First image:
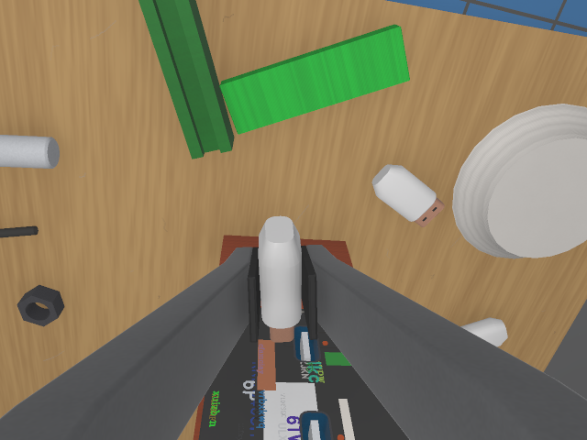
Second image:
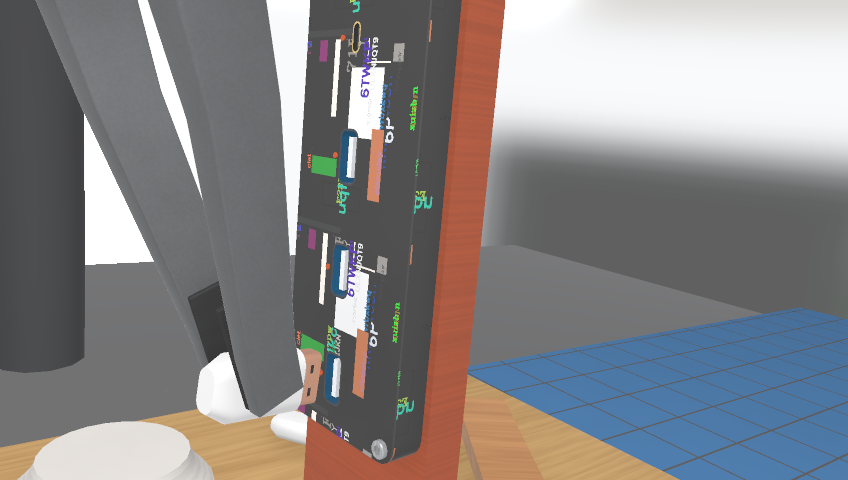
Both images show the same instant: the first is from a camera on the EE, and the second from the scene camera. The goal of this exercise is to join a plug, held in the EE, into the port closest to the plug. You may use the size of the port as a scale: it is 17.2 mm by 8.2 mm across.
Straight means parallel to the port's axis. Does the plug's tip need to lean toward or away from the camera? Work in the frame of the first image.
It needs to lean toward the camera.
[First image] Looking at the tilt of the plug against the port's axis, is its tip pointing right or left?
Right
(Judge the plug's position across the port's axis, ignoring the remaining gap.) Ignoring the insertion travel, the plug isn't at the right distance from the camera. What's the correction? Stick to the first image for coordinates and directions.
Move it farther from the camera.
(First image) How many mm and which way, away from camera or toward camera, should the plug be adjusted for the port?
9.3 mm away from the camera.
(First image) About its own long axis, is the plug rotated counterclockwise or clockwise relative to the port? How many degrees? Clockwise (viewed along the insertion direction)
0°
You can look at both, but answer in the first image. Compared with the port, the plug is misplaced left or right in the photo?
Left
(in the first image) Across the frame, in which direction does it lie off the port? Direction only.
left
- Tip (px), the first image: (281, 322)
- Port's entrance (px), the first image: (306, 343)
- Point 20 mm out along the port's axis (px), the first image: (312, 299)
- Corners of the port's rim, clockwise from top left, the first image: (293, 326), (315, 327), (320, 361), (296, 360)
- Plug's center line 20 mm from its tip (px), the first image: (280, 276)
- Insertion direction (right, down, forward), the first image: [-0.09, 0.87, 0.48]
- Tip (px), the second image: (311, 375)
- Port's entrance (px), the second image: (332, 378)
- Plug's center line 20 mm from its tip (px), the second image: (259, 383)
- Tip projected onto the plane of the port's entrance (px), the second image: (352, 366)
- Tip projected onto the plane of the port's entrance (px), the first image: (277, 358)
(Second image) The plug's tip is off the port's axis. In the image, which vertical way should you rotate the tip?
Up
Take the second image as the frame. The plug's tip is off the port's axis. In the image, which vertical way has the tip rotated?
Down
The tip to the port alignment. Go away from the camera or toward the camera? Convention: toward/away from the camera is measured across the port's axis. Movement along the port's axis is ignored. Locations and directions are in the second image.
Away
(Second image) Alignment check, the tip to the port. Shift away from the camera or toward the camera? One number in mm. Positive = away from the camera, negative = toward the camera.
12.9
